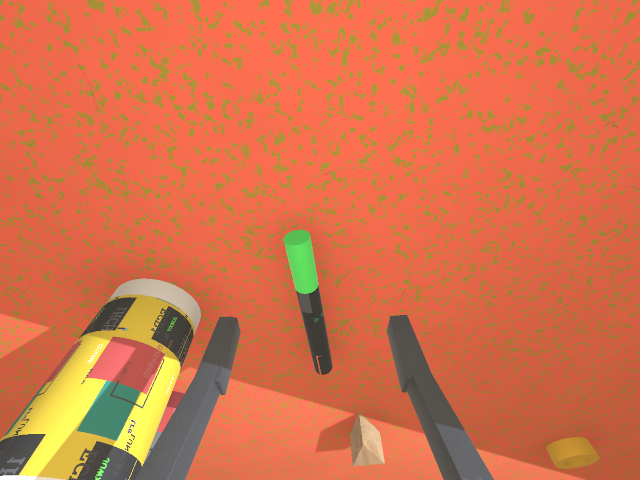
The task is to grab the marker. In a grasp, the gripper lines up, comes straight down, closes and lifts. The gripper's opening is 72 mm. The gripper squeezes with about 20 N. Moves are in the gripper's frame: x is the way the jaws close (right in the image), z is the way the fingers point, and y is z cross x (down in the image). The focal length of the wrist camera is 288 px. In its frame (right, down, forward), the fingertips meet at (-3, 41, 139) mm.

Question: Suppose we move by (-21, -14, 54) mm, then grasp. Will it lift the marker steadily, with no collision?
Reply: Yes.
